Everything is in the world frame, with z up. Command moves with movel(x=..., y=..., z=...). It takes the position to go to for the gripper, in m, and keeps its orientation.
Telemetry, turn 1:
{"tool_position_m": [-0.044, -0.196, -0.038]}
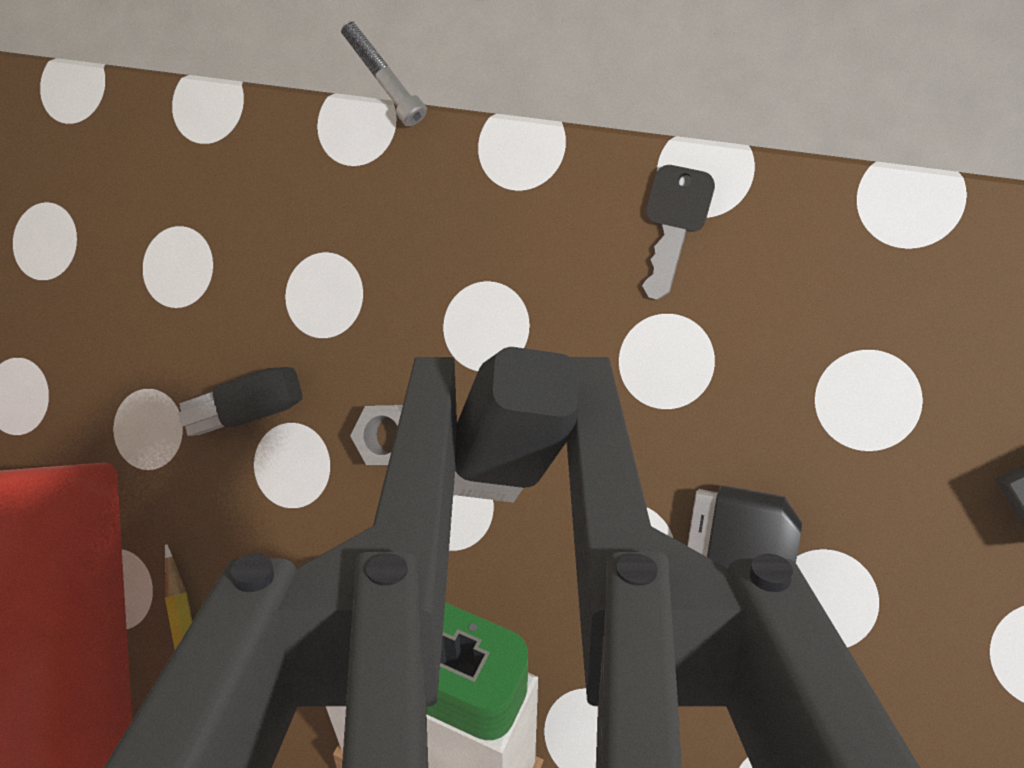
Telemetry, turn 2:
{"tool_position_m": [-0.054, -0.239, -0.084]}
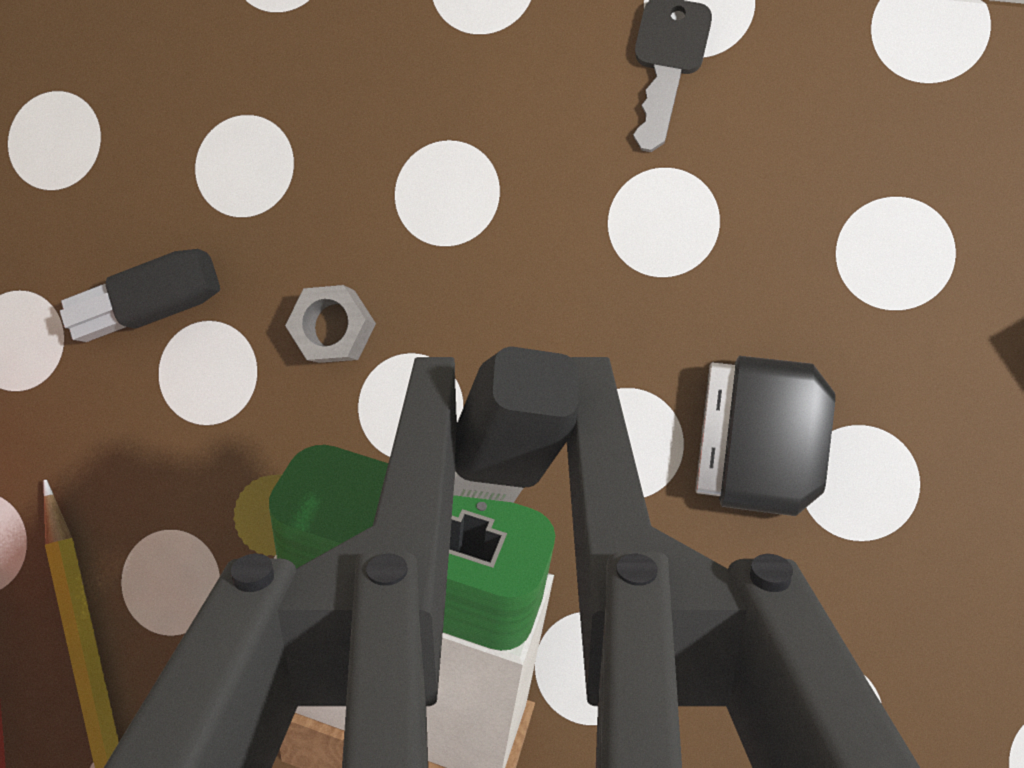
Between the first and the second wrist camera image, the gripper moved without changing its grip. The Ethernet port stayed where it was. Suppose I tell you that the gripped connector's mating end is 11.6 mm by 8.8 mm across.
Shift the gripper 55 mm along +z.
movel(x=-0.054, y=-0.239, z=-0.029)

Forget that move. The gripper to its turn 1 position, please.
movel(x=-0.044, y=-0.196, z=-0.038)
